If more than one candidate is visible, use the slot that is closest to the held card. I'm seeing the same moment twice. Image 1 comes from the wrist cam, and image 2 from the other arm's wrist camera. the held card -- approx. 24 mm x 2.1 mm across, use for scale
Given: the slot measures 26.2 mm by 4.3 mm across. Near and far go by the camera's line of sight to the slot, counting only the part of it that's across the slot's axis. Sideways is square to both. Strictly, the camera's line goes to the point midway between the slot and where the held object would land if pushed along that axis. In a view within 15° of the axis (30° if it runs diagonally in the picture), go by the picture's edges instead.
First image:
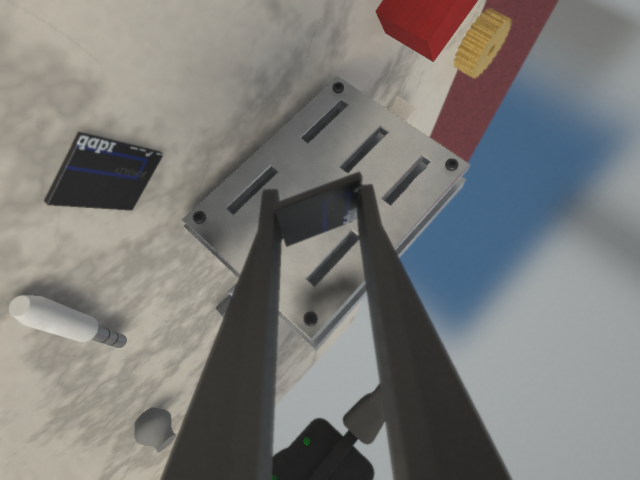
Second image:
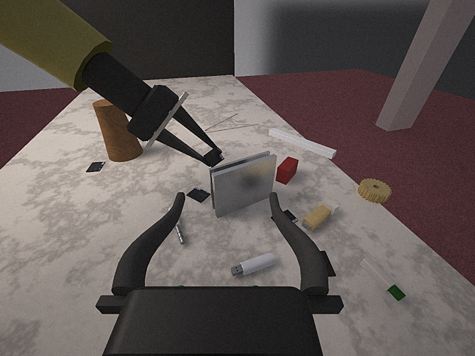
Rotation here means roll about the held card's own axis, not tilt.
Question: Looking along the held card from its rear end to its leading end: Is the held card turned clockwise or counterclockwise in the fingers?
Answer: counterclockwise
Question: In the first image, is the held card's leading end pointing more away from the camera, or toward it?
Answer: away
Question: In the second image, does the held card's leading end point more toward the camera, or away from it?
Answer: toward
